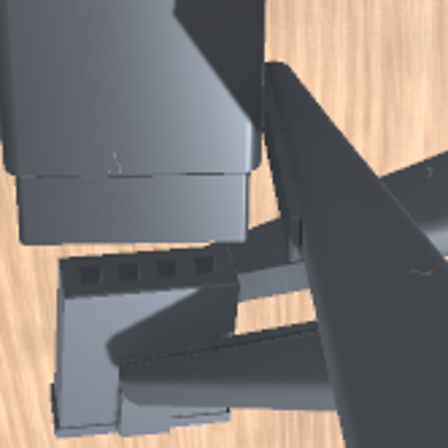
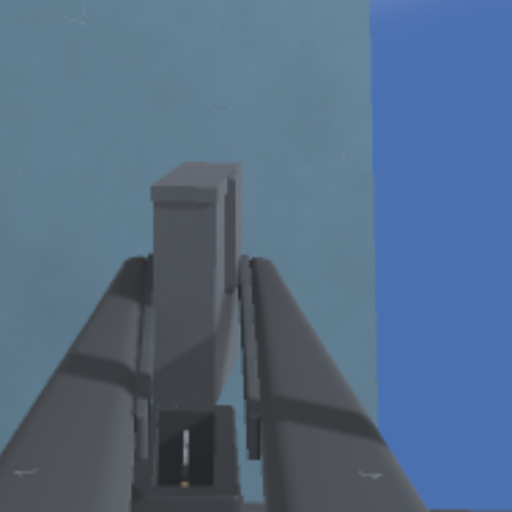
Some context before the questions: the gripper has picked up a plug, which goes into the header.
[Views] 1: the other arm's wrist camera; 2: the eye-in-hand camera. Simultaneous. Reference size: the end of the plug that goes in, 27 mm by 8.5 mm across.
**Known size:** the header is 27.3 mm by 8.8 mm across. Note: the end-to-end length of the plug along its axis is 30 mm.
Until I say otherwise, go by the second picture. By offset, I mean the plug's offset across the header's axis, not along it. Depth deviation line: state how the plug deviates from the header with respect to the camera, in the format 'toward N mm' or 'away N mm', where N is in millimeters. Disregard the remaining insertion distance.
toward 2.2 mm

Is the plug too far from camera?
No

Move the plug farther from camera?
Yes

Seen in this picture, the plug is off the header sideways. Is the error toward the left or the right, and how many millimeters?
Toward the right, 1.7 mm

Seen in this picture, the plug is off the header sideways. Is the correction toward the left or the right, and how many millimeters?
Toward the left, 1.7 mm

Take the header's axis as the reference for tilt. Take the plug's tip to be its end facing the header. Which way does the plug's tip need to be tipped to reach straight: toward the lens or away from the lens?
Away from the lens, by 4°.

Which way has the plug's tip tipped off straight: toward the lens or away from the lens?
Toward the lens, by 4°.

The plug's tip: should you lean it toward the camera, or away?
away
